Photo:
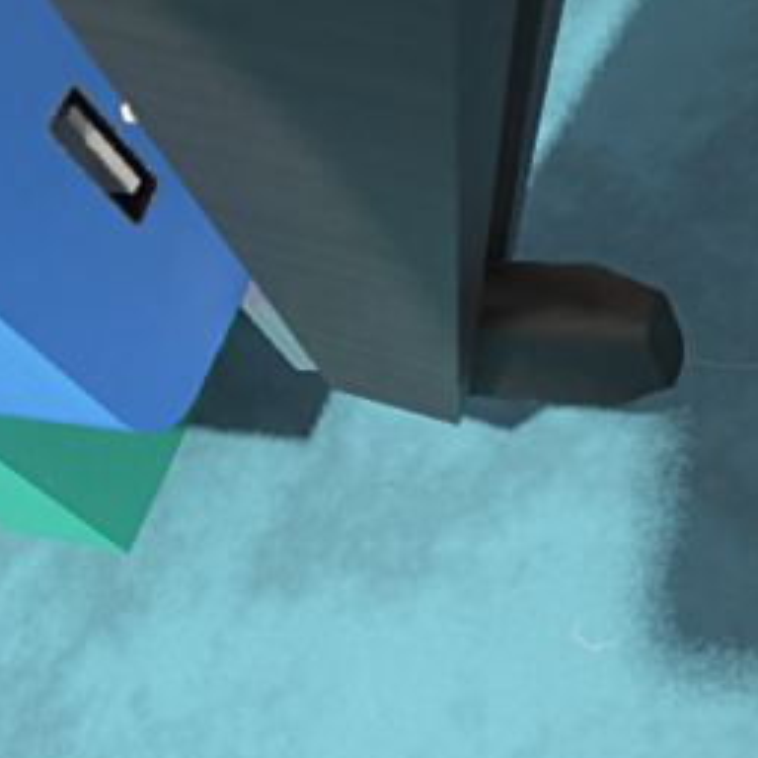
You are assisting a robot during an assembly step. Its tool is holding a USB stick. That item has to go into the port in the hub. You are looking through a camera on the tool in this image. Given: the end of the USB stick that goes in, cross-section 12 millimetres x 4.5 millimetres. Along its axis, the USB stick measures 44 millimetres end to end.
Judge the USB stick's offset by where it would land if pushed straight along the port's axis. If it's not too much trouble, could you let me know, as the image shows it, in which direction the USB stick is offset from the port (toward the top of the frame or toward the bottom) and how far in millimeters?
Toward the bottom of the frame, 15.2 mm
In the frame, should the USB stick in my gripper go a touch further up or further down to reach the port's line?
up
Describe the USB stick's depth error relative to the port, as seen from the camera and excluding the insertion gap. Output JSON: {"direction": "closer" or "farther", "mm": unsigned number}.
{"direction": "farther", "mm": 21.9}
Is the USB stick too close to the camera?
No.
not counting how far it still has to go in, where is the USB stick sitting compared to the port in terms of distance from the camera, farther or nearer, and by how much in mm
farther, 21.9 mm
